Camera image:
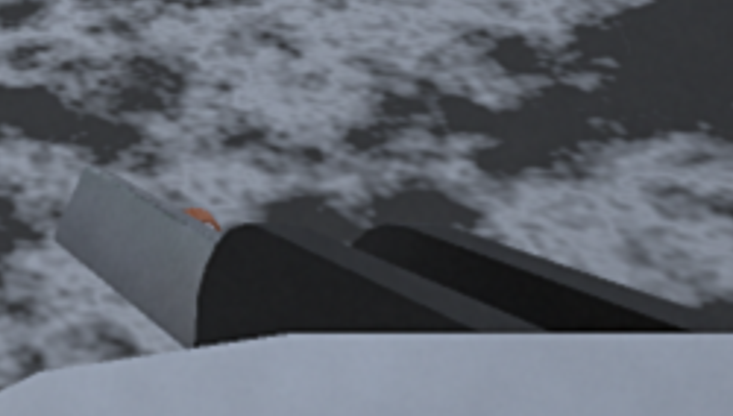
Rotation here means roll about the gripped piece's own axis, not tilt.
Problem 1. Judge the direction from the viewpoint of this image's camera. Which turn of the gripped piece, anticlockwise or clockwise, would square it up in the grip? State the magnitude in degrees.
Anticlockwise, 21°
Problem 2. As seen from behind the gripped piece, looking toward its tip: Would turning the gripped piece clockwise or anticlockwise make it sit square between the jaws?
Anticlockwise
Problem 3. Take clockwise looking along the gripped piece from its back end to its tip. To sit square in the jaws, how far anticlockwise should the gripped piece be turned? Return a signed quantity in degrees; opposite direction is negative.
21
